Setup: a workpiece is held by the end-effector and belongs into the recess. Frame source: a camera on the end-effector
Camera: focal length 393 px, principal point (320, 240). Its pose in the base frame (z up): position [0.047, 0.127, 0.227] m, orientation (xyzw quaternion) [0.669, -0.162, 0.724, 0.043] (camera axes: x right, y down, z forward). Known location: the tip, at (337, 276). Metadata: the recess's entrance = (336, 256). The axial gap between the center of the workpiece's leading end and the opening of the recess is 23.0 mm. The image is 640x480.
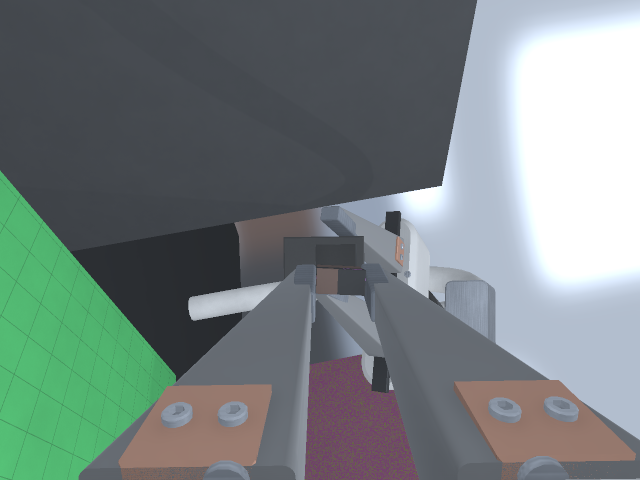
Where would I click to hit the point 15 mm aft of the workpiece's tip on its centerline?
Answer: (339, 279)
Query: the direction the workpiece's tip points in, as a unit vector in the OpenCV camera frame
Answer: [0.01, 0.02, 1.00]
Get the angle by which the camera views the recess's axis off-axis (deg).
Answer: 2.5
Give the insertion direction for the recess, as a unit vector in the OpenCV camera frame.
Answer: [0.01, 0.02, 1.00]
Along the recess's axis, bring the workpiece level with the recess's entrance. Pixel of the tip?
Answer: (335, 272)
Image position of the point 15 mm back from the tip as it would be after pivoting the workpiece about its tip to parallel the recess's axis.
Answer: (339, 279)
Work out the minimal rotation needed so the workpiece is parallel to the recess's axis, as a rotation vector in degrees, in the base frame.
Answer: [0, 0, 0]
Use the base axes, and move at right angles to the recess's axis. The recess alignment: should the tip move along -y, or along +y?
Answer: +y
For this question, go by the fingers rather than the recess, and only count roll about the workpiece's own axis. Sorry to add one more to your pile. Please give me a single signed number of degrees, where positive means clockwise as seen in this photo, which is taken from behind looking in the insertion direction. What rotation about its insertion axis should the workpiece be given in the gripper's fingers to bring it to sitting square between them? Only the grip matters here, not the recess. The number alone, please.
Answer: -3.6
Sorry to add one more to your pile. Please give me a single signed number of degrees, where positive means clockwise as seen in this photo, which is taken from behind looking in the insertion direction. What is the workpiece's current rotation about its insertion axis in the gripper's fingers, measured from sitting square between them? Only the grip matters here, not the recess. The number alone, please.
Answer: 3.6
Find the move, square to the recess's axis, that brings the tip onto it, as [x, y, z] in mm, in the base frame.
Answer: [2.3, 7.2, 1.6]
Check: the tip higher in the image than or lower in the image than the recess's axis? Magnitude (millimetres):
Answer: 7.7 mm lower
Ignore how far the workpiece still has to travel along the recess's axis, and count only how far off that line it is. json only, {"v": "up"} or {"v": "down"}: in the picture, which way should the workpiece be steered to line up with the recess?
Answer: {"v": "up"}
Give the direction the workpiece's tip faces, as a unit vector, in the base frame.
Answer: [0.95, -0.31, 0.05]
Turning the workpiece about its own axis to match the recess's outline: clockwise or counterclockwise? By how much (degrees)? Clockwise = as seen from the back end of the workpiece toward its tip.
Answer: 3.6 degrees counterclockwise
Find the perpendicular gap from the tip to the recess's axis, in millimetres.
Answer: 7.7
